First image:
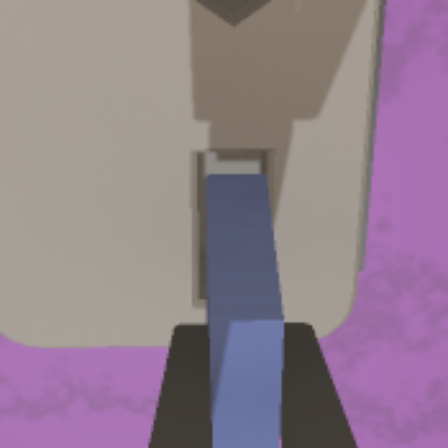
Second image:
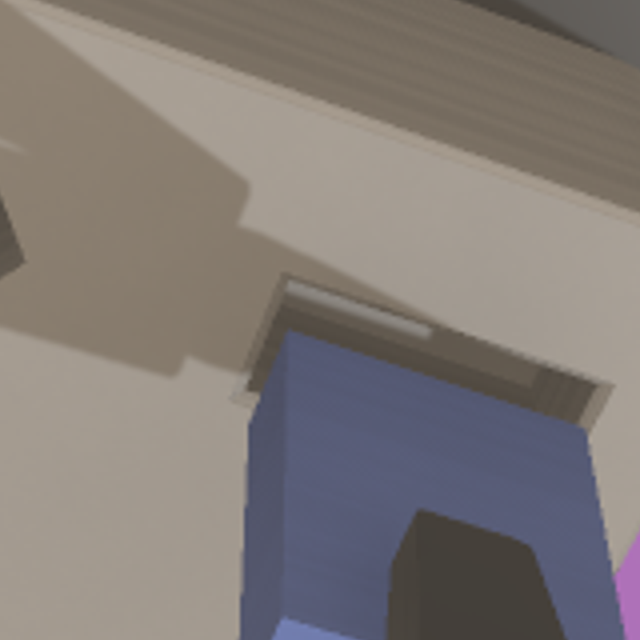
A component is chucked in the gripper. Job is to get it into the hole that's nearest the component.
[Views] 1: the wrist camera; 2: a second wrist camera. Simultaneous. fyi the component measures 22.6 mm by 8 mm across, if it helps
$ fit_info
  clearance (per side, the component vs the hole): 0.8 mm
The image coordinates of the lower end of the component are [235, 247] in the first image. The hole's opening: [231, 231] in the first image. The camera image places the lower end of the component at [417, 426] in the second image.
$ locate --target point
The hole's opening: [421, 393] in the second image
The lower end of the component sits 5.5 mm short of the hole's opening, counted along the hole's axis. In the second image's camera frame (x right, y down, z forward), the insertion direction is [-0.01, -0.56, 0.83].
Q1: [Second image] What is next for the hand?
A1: It's lined up and straight, so guide it straight in.
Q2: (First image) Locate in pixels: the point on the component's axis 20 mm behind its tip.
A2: [240, 331]
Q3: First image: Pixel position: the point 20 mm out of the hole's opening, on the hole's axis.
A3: [236, 310]
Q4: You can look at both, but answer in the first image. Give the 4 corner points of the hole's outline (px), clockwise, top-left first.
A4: [197, 155], [268, 154], [263, 302], [198, 303]
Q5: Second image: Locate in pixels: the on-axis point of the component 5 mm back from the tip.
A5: [420, 463]
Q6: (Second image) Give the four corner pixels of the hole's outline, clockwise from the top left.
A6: [289, 286], [599, 390], [546, 493], [244, 396]
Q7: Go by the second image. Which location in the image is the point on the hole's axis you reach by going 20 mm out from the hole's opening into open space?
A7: [433, 545]
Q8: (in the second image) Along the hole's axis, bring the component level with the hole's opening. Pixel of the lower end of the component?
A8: [414, 387]
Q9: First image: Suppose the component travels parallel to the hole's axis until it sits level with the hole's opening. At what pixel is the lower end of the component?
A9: [233, 227]
